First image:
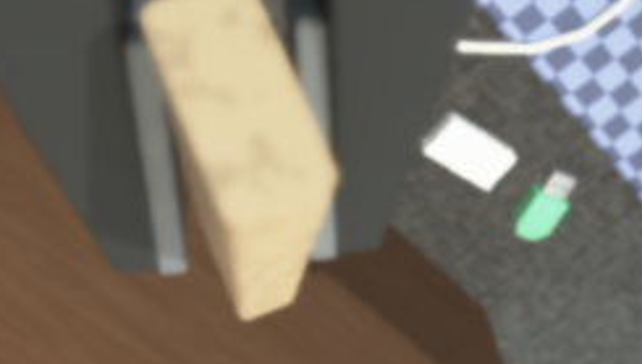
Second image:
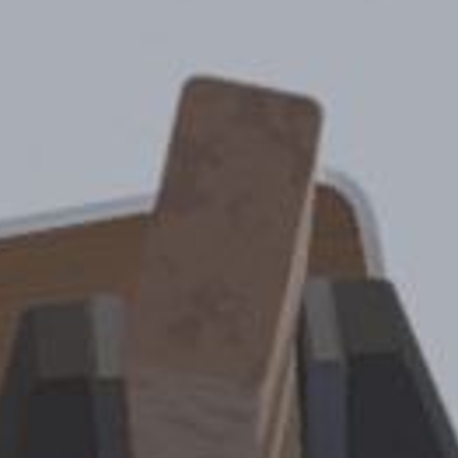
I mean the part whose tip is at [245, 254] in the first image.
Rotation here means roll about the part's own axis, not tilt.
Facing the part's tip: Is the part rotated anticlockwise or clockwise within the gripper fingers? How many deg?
clockwise, 16.9 degrees

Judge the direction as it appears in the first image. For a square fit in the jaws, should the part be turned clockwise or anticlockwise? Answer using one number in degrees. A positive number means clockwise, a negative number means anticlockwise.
16.9
